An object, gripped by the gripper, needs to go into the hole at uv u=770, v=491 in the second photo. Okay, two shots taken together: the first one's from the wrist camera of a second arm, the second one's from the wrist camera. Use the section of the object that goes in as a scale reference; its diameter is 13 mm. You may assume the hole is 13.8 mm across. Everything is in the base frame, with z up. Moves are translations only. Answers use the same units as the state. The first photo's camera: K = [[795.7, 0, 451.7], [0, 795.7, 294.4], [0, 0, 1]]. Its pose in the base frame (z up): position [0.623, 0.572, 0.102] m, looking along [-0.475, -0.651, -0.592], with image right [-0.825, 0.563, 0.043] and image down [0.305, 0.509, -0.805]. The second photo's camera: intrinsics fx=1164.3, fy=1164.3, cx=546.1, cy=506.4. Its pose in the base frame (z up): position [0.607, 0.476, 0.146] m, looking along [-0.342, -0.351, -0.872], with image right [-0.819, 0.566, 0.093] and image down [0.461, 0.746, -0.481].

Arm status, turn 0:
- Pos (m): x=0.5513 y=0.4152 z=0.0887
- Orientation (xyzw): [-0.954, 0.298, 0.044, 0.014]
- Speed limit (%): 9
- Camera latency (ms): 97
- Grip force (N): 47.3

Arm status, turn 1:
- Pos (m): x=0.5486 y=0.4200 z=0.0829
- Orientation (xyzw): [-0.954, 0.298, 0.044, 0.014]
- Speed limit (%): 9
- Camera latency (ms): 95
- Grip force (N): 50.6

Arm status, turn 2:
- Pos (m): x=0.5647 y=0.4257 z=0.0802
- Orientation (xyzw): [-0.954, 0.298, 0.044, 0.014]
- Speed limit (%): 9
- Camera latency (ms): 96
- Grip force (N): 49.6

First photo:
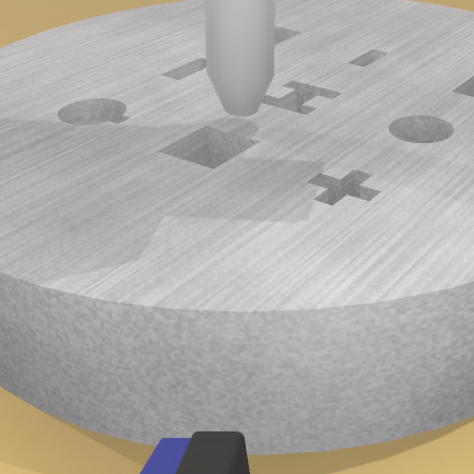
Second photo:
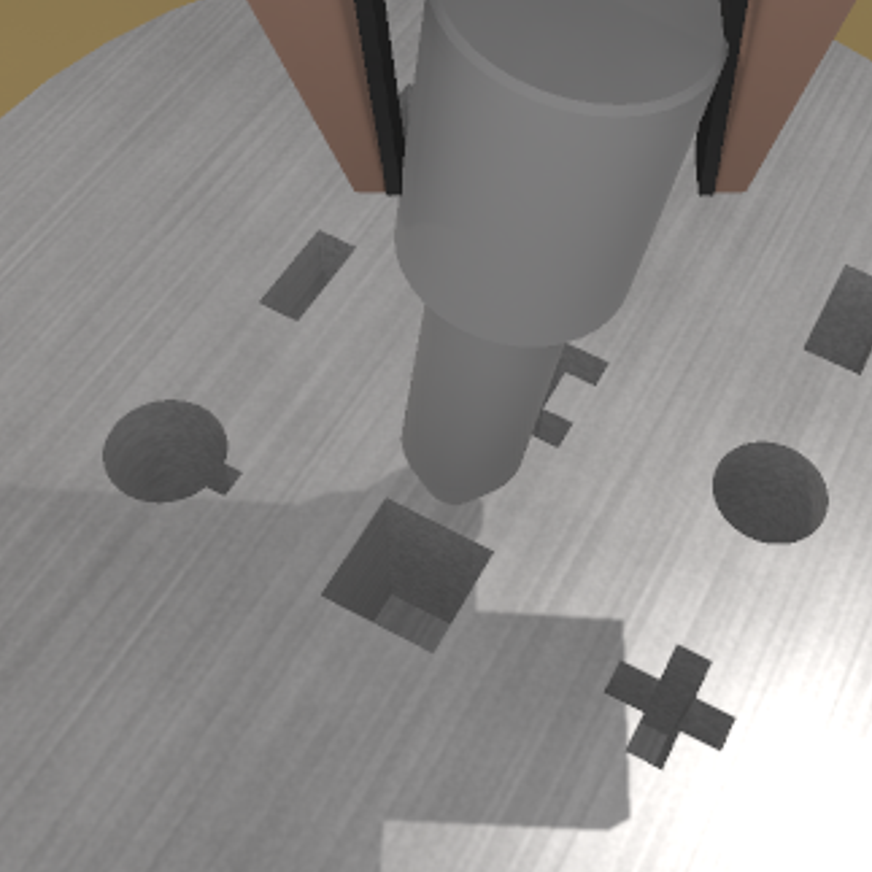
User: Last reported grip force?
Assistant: 49.6 N

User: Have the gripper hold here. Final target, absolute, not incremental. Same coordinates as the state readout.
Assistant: x=0.5647 y=0.4257 z=0.0802

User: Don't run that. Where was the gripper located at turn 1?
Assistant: x=0.5486 y=0.4200 z=0.0829

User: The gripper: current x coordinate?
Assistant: 0.5647 m
